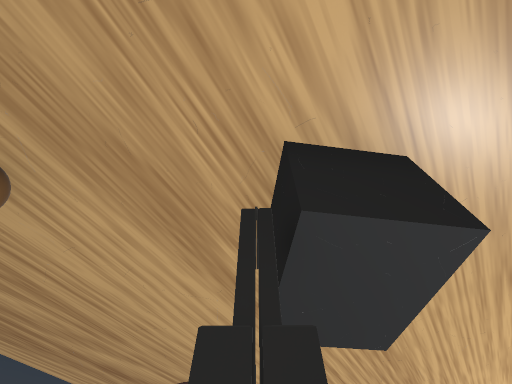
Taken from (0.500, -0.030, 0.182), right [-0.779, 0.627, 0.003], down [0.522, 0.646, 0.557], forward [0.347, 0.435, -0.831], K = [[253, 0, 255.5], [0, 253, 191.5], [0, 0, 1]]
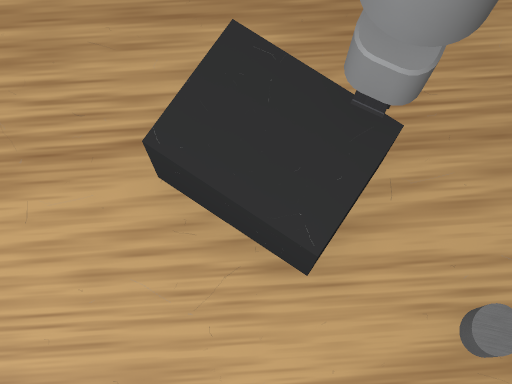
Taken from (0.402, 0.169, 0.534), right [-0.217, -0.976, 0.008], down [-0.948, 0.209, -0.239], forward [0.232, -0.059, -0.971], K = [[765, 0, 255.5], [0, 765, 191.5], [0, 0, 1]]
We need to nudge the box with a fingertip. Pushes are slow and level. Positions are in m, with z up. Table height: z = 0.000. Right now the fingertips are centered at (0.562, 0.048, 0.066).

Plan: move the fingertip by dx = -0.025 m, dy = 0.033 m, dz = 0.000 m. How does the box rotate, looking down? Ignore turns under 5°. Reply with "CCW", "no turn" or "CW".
CW
